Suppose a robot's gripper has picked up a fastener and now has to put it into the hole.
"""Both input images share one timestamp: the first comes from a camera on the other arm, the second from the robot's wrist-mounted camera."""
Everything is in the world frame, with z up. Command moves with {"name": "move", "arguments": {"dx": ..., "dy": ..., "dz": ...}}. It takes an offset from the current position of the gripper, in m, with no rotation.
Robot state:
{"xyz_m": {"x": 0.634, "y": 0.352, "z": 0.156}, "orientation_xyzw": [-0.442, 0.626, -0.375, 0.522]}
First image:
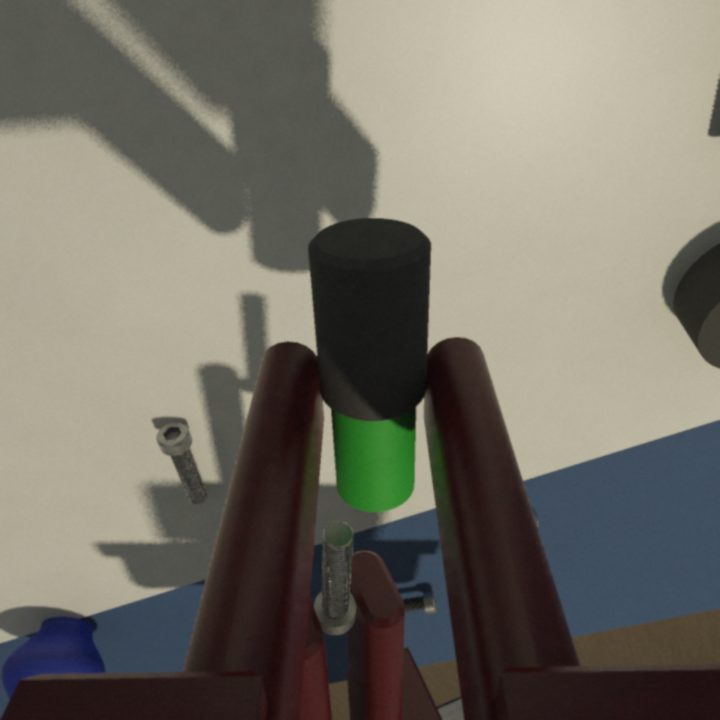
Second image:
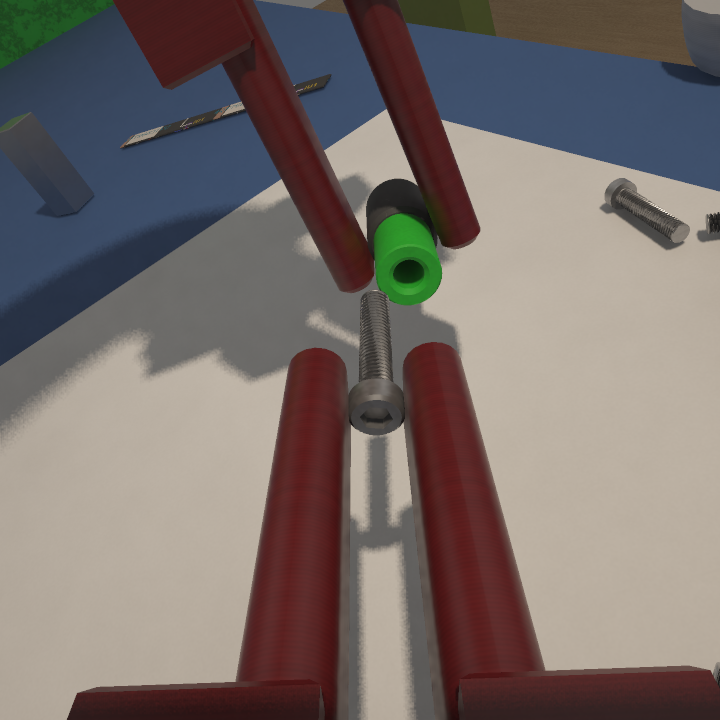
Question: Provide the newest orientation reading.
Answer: [-0.442, 0.626, -0.375, 0.522]
